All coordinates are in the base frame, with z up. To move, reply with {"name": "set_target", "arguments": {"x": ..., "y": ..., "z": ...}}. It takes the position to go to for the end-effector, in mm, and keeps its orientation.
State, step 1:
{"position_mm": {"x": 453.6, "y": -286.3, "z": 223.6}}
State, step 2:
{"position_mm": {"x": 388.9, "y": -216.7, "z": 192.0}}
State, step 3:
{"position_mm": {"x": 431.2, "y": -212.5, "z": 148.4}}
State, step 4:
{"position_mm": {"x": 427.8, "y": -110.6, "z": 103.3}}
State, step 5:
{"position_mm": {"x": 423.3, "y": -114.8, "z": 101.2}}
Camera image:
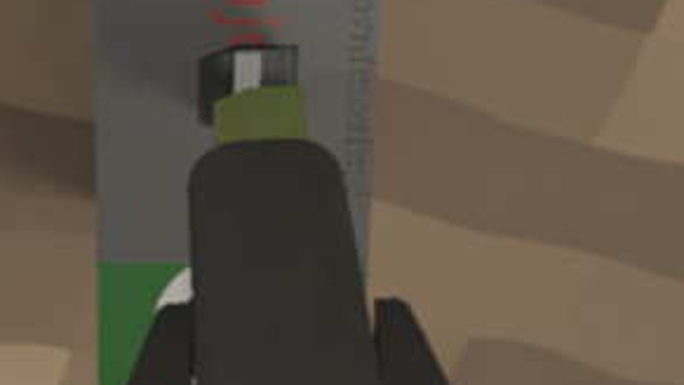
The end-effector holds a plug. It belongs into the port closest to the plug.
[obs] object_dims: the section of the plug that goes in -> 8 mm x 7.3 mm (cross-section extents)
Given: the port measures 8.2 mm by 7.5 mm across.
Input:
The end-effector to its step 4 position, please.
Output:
{"name": "set_target", "arguments": {"x": 427.8, "y": -110.6, "z": 103.3}}
